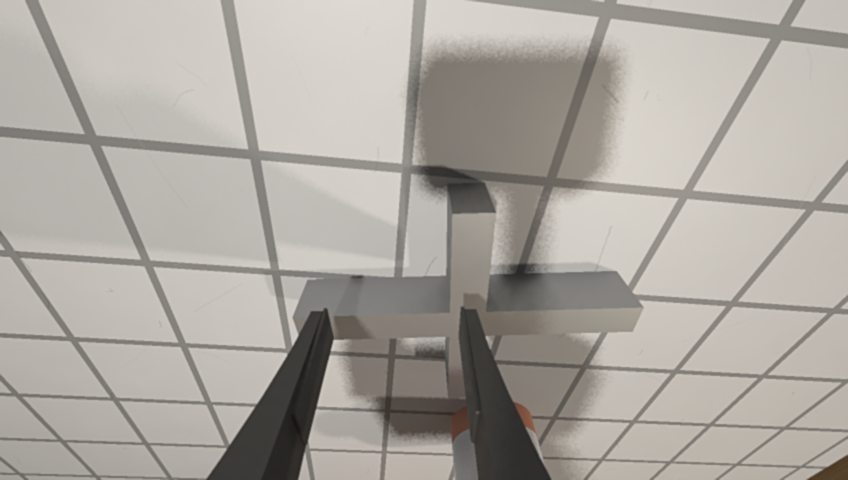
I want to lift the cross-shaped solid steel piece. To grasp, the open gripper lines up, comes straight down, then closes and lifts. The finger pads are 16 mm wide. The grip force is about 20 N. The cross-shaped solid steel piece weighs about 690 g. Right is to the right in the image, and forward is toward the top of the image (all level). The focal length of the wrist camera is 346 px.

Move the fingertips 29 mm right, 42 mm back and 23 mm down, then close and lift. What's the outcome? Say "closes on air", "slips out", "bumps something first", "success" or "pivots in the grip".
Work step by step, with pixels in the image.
Open fingertips: [410, 345] and [507, 344]
Their height above the table: 14 mm
Way in: clear.
The fingers overlap it by 10 mm from their tips.
Width at the pads: 14 mm
Once gripped, the pads press on it head-on.
Weight: about 690 g
Center of mass: [464, 304], 26 mm horizontally from the middle of where it's gripped
The pads can hold that.
Answer: success
